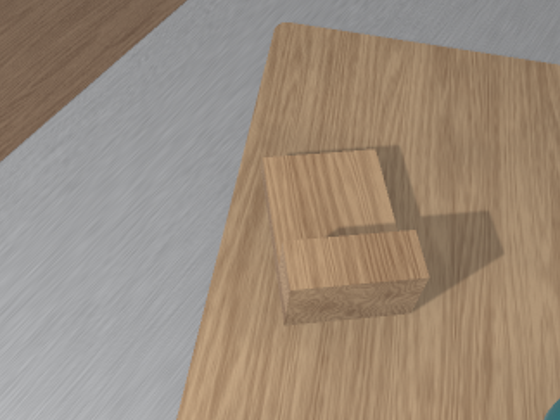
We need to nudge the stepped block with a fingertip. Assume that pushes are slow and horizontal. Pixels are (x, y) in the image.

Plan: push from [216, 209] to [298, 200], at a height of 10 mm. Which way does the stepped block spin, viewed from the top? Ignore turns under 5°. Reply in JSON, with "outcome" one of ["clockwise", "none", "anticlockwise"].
{"outcome": "clockwise"}
